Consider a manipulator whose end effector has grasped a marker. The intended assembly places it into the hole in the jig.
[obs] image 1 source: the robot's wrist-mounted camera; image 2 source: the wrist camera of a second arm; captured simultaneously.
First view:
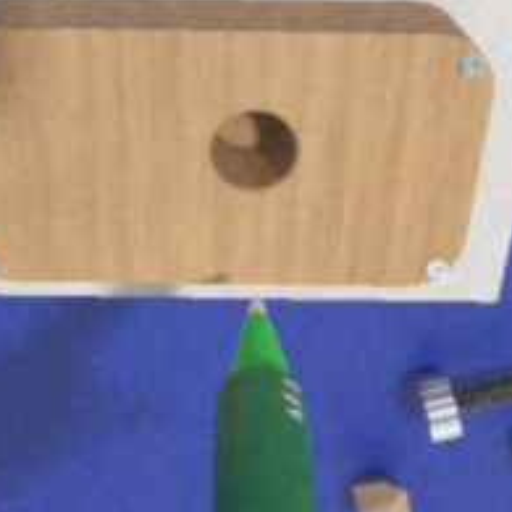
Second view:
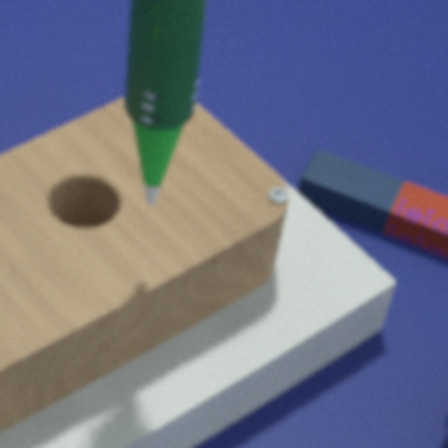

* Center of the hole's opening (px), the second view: [83, 200]
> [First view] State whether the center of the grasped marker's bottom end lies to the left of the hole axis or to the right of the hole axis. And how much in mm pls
Left, 2.6 mm
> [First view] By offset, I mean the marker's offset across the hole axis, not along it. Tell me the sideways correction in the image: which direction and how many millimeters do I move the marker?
Right, 2.6 mm
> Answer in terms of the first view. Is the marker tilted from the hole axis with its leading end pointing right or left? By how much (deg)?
Right, 2°
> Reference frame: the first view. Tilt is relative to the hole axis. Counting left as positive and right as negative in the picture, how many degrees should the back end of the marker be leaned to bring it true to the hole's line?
-2°
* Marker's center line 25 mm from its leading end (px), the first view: [259, 379]
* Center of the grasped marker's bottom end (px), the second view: [150, 203]
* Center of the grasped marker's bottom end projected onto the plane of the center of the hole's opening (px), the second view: [144, 257]
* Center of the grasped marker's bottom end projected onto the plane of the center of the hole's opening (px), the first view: [251, 251]
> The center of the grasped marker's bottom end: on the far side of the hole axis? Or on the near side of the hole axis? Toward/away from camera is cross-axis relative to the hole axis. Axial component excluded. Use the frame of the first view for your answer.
Far side
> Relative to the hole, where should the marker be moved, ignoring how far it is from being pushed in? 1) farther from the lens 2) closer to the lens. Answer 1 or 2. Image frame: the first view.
2
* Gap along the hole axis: 18.3 mm
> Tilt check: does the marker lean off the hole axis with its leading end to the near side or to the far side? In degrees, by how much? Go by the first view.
Near side, 1°
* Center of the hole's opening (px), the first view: [253, 152]
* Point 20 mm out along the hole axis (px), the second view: [87, 140]
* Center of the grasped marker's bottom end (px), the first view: [256, 298]
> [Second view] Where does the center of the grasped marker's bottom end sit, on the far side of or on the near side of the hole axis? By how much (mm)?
Near side, 17.1 mm
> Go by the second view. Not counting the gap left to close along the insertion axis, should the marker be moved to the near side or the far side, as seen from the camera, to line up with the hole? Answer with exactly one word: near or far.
far
